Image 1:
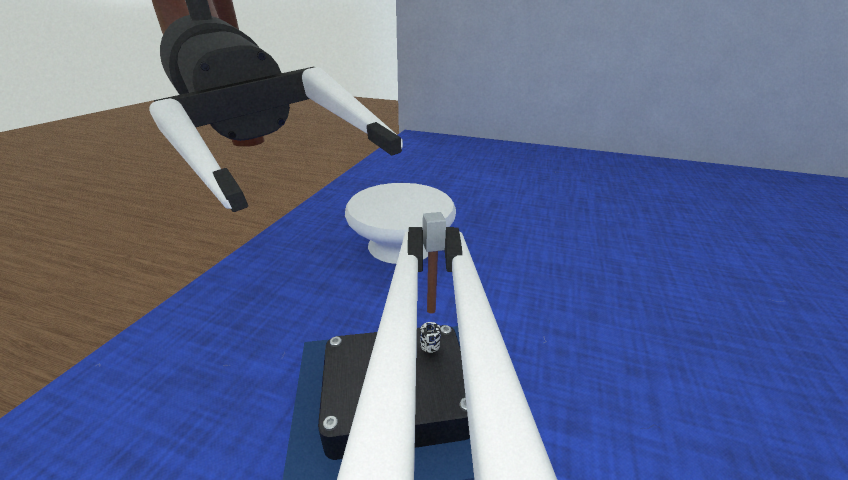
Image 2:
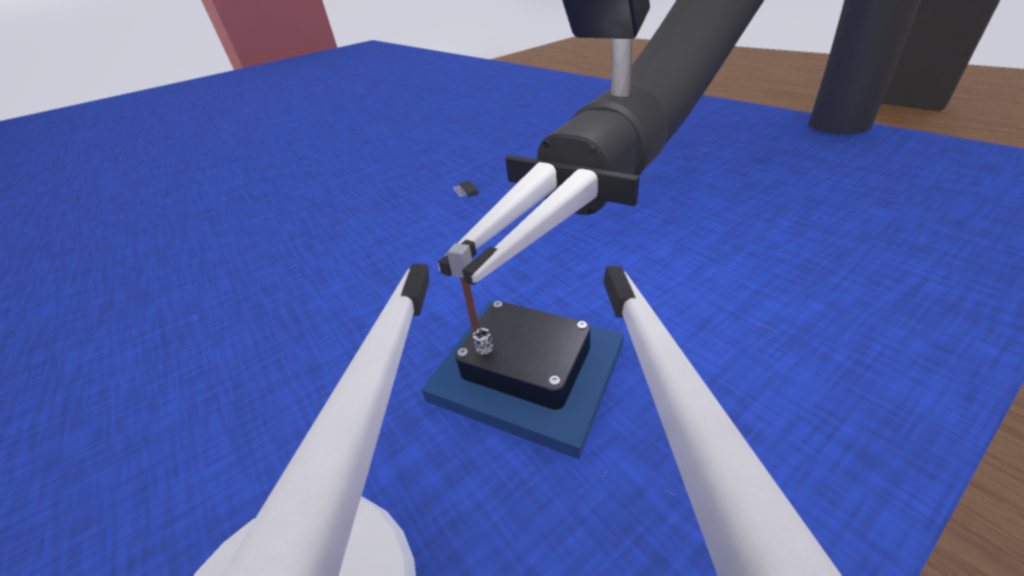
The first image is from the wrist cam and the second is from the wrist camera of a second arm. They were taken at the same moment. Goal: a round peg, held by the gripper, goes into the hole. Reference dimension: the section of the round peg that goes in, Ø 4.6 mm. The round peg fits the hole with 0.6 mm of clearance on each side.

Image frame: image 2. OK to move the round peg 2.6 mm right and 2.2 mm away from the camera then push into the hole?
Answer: Yes. It's already straight, so go ahead.
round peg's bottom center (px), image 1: (431, 310)
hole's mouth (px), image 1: (430, 328)
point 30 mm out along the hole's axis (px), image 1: (432, 283)
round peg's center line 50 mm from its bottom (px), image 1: (434, 227)
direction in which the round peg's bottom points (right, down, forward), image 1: [-0.02, 0.84, 0.54]
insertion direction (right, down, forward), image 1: [-0.02, 0.84, 0.54]
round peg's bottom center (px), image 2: (475, 326)
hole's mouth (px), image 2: (481, 334)
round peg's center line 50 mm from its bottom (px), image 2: (459, 256)
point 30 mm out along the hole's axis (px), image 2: (473, 296)
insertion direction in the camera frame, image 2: [0.11, 0.77, 0.62]
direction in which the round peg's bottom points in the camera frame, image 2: [0.11, 0.77, 0.62]
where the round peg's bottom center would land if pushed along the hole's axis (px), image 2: (477, 337)
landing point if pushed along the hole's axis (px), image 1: (430, 323)
